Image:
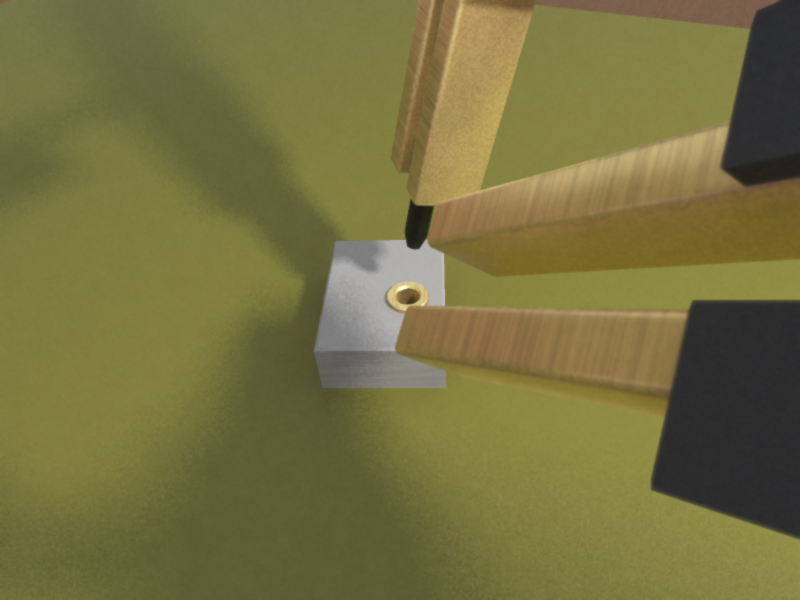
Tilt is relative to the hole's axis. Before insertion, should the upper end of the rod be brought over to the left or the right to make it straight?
left
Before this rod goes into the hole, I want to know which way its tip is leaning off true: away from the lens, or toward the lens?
Toward the lens
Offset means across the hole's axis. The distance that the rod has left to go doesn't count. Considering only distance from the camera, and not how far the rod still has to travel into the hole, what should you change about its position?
Move it closer to the camera
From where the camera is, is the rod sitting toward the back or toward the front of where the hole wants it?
back
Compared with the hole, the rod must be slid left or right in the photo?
Left
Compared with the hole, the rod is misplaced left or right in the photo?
Right
